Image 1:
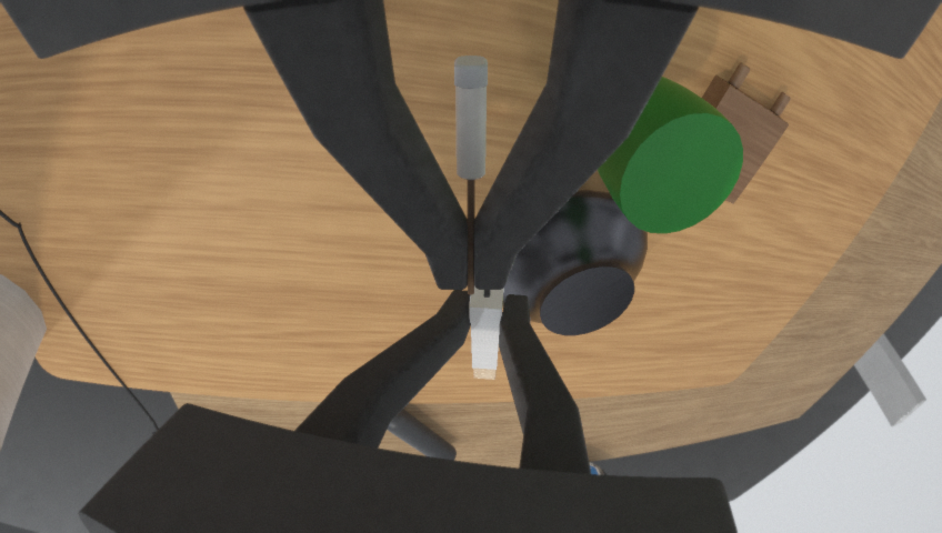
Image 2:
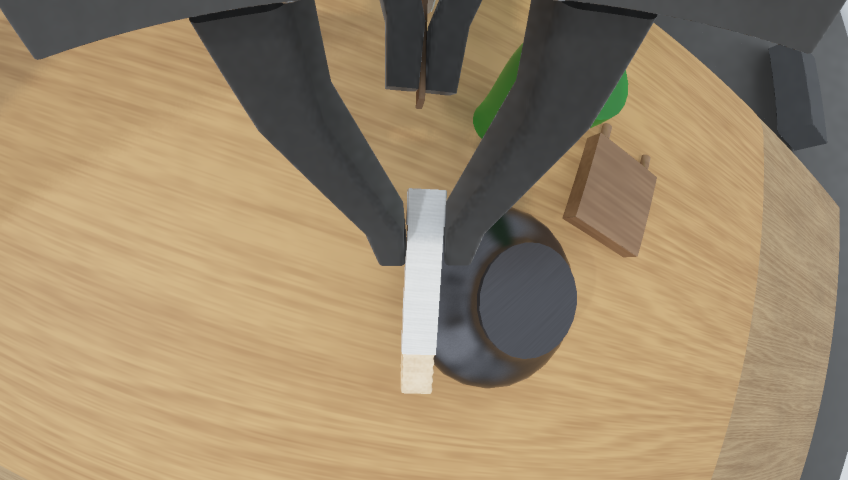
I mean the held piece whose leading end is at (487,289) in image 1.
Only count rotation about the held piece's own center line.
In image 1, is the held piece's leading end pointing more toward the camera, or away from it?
toward
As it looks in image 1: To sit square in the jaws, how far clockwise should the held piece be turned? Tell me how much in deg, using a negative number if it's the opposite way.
3
